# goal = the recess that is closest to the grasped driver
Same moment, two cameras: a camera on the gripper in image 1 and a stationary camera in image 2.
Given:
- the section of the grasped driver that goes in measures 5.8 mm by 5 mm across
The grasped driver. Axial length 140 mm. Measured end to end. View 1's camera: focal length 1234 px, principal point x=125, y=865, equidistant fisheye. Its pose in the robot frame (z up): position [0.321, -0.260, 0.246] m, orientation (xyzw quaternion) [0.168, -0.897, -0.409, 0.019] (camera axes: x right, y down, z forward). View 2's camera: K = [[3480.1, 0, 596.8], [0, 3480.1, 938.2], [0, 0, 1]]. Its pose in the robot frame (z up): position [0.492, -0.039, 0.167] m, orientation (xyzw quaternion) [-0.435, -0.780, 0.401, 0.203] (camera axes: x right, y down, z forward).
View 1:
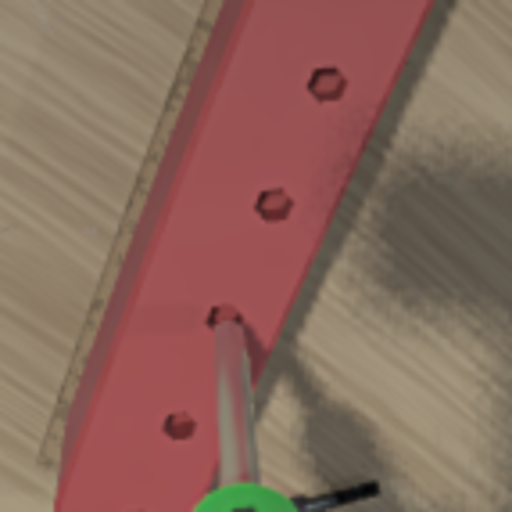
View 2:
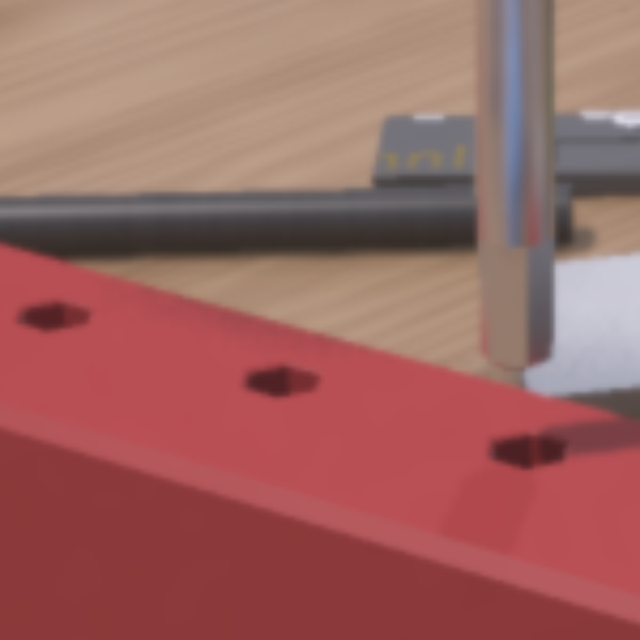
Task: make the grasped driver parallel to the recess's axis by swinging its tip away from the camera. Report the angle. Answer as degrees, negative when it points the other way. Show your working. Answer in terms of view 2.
If it were straight, the grasped driver would be seen about 67° from end-on
It's seen about 66° from end-on
Its back end leans 67 - 66 = 1° closer to the camera, so its tip points farther from the camera
Answer: -1
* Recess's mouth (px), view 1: x=224, y=320
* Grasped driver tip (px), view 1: x=228, y=333
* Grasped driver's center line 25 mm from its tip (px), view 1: x=234, y=399
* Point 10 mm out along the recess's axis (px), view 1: x=226, y=344
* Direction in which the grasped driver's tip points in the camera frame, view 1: [0.03, -0.76, 0.65]
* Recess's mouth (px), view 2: x=528, y=449
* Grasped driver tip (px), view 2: x=516, y=357
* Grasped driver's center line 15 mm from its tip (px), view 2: x=515, y=168
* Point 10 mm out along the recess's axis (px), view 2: x=528, y=328
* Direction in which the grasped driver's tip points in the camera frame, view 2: [-0.01, 0.84, 0.54]
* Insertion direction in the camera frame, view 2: [-0.01, 0.84, 0.54]
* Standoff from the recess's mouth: 7.4 mm
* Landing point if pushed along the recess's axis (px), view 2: x=516, y=446
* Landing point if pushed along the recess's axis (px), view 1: x=226, y=316
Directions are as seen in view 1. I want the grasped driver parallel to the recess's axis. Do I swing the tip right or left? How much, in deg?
0°
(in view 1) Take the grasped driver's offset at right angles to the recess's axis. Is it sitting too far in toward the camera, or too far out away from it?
Too far in toward the camera
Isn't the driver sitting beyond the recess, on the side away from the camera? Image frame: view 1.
No
